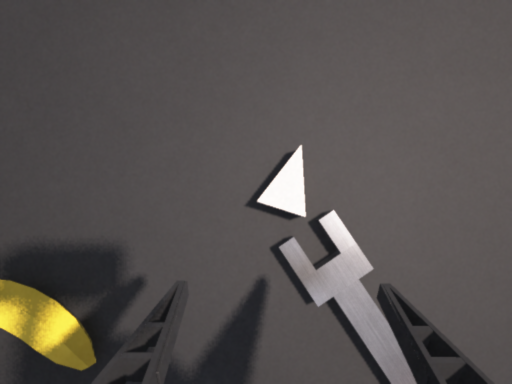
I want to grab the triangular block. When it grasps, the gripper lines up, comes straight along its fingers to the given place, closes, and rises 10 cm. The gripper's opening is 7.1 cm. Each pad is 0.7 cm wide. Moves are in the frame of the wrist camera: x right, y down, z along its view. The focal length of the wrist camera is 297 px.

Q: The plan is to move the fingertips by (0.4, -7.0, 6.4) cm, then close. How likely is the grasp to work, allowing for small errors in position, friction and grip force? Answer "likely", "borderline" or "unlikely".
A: unlikely

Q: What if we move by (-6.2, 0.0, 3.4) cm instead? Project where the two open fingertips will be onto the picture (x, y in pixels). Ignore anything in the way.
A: (77, 265) and (222, 267)

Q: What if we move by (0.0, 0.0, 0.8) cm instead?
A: (192, 281) and (369, 283)

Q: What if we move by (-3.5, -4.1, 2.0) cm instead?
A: (119, 181) and (280, 183)
